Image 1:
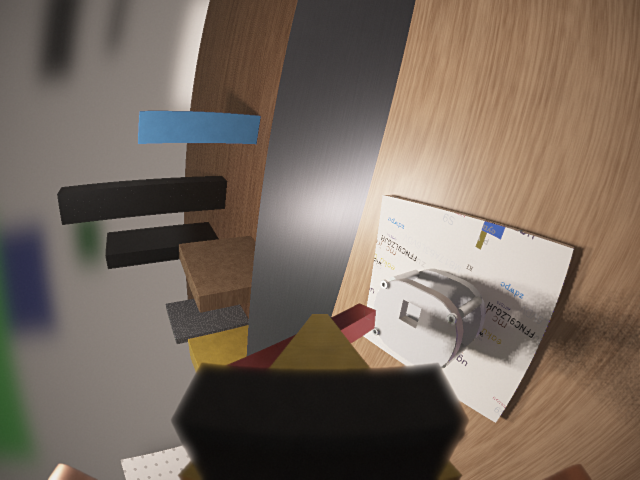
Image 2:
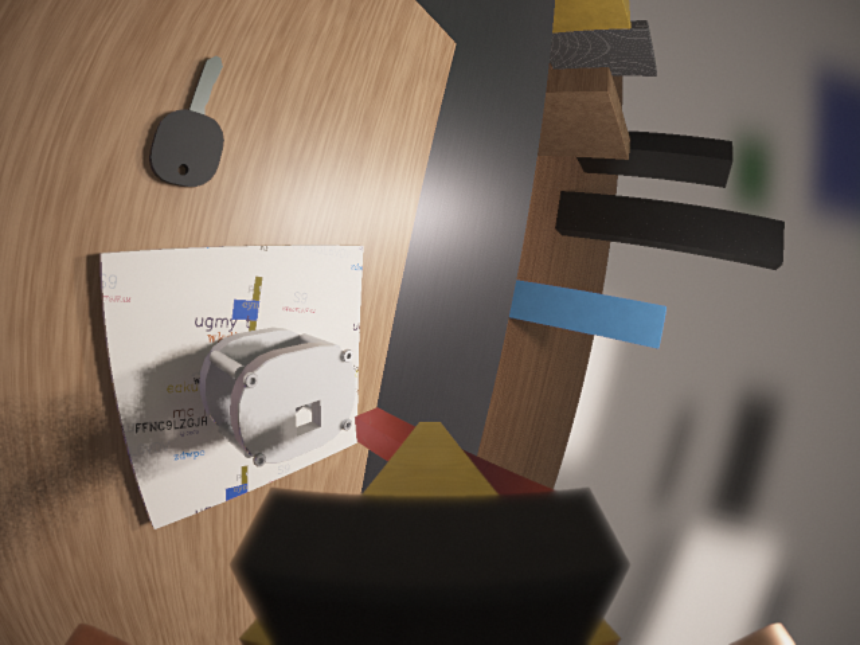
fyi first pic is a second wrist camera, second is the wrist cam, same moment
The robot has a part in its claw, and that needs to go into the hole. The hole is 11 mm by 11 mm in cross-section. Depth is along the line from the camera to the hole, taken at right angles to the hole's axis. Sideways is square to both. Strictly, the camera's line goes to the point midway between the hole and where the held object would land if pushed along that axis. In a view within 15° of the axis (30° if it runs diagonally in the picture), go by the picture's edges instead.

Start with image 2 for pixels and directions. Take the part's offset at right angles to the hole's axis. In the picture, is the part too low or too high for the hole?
It's too high in the picture.
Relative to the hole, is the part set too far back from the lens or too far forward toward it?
Too far back from the lens, 8 mm.
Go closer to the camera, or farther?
Closer.
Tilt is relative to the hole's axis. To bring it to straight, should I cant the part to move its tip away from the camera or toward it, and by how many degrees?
Tip toward the camera, 7°
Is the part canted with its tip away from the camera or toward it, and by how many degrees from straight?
Tip away from the camera, 7°
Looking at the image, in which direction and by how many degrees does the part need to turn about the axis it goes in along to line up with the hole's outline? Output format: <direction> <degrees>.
clockwise 4
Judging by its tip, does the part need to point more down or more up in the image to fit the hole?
down
